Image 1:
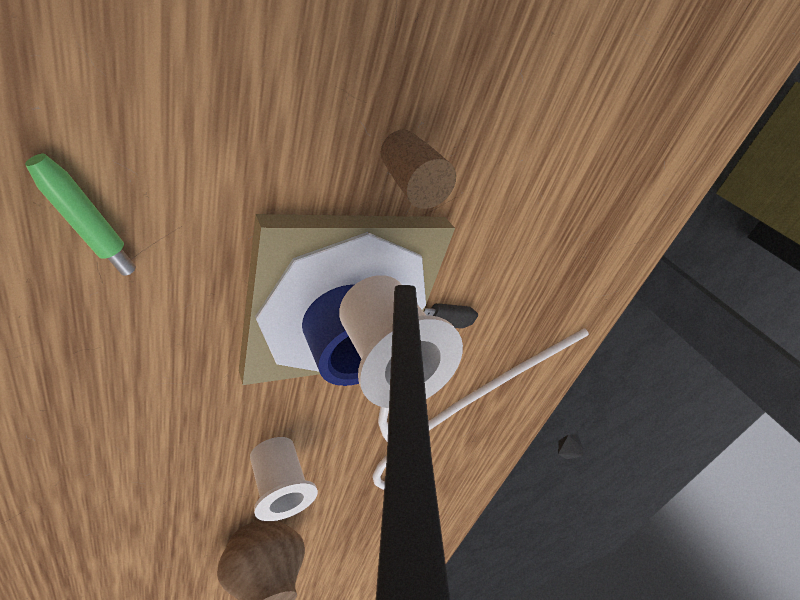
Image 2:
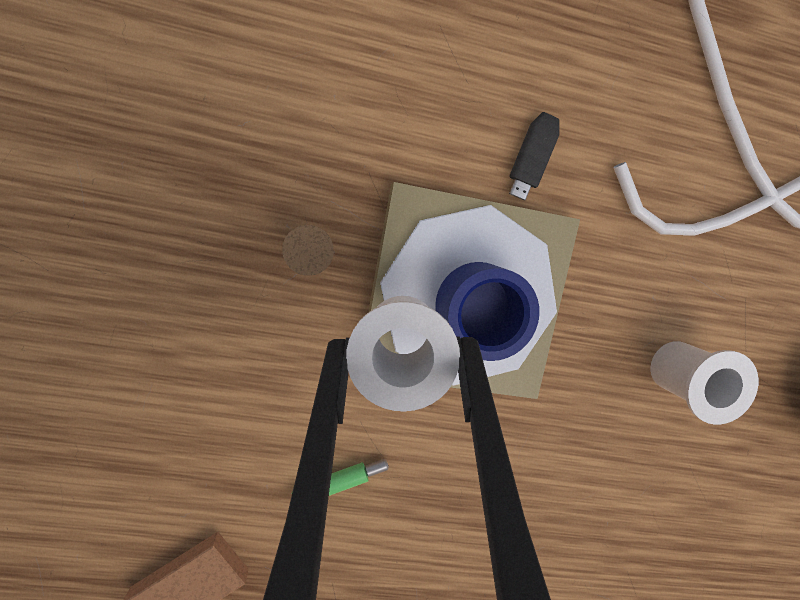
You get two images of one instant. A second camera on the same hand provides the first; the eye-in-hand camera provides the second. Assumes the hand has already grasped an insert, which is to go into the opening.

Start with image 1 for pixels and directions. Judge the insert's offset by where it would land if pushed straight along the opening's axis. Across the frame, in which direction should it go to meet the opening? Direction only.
left
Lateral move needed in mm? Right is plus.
-12.8 mm
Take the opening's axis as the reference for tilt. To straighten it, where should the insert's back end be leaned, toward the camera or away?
It should be leaned away from the camera.
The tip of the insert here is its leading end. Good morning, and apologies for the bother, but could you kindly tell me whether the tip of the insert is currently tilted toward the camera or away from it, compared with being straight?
Away
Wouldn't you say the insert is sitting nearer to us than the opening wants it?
Yes
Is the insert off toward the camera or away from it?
toward
